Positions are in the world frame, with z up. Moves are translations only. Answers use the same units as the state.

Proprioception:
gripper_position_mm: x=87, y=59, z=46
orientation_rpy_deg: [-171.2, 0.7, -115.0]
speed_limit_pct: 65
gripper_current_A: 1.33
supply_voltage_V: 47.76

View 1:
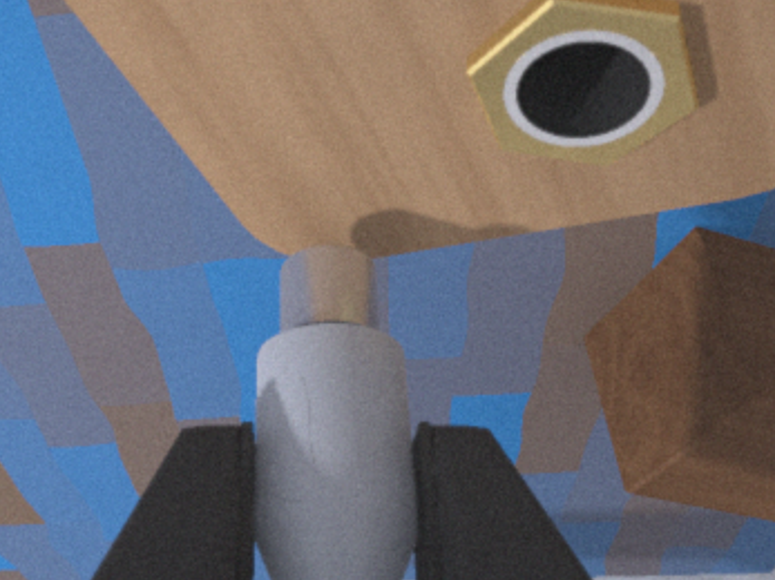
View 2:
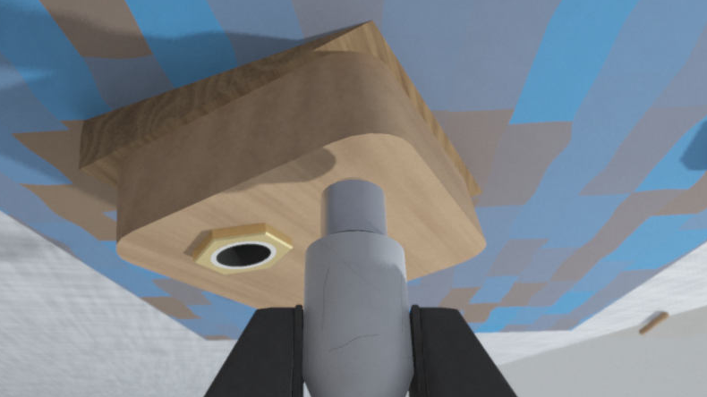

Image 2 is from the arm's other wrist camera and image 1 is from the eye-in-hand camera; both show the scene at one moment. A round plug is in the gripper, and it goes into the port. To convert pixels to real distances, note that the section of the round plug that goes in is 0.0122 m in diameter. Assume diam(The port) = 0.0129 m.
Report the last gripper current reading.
1.33 A
